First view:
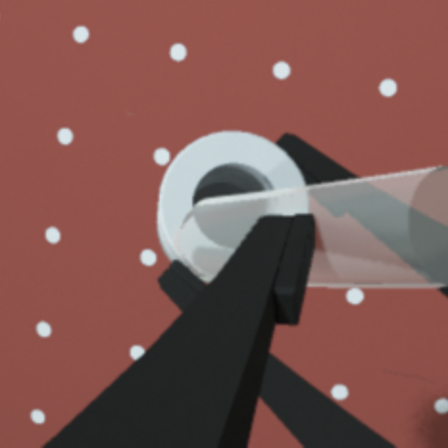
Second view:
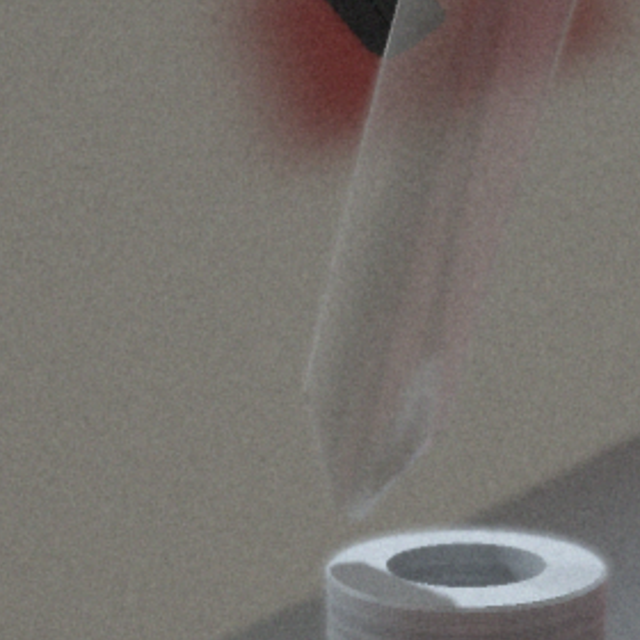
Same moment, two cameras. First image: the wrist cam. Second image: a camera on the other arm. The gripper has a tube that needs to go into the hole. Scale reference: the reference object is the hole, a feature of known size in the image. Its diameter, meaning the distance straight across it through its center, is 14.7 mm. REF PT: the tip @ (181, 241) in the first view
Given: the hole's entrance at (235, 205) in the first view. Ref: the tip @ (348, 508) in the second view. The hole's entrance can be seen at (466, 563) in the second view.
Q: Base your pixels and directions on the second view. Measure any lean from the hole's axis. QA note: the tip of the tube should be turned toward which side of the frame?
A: Right
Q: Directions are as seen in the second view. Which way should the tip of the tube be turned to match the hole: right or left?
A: Right
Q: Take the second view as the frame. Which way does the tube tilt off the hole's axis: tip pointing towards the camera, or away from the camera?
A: Away
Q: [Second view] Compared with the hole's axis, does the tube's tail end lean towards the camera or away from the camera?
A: Towards
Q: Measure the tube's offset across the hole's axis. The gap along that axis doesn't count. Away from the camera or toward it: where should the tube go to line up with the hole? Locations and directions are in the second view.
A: Toward it
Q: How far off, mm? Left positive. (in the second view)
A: 10.8 mm
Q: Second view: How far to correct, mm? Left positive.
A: -10.8 mm
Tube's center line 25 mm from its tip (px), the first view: (268, 238)
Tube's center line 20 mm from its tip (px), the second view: (398, 317)
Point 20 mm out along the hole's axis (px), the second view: (466, 343)
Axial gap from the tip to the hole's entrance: 4.5 mm
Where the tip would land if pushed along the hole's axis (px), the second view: (349, 554)
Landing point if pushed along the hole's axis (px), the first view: (180, 243)
